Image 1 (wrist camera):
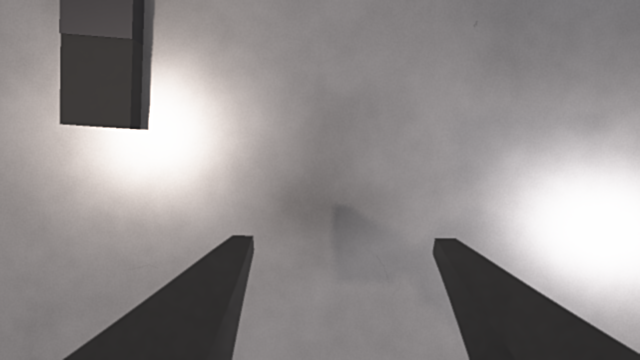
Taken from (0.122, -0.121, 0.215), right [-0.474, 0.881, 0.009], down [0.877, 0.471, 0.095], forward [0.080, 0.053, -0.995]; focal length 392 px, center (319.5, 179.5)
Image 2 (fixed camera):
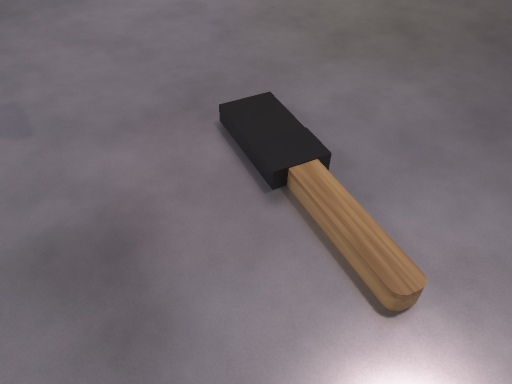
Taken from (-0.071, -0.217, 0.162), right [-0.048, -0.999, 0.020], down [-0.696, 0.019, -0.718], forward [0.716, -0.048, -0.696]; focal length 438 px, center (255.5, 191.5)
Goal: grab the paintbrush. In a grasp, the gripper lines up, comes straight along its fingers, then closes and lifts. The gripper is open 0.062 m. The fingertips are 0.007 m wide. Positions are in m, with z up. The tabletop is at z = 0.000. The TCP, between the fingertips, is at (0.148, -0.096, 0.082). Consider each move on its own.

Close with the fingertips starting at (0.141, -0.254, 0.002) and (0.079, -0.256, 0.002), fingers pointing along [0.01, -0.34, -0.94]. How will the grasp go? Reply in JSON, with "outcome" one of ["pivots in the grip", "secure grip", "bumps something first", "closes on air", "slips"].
{"outcome": "bumps something first"}

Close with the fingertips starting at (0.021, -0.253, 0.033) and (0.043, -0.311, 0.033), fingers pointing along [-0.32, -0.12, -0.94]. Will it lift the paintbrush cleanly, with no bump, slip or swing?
No

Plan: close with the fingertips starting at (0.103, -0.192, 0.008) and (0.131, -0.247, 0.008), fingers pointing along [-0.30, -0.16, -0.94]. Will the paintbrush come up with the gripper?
No

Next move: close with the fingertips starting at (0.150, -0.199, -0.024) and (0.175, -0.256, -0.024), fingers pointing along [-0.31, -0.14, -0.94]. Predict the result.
A finger hits the table on the way in.

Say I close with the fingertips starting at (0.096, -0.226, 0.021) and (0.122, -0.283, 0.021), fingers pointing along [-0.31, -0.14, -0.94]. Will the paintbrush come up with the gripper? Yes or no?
No

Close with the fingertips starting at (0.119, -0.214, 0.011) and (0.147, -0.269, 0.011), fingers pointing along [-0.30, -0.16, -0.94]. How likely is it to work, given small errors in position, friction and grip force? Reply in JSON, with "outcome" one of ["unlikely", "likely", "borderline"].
{"outcome": "borderline"}
